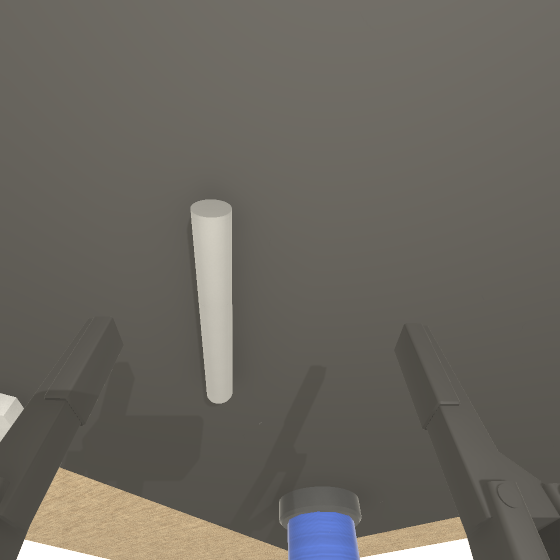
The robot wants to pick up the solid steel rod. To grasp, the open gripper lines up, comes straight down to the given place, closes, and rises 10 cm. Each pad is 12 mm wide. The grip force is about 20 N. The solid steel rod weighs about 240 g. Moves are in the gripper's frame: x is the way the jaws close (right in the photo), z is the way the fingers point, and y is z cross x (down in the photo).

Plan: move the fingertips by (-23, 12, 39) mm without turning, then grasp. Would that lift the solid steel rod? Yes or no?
No
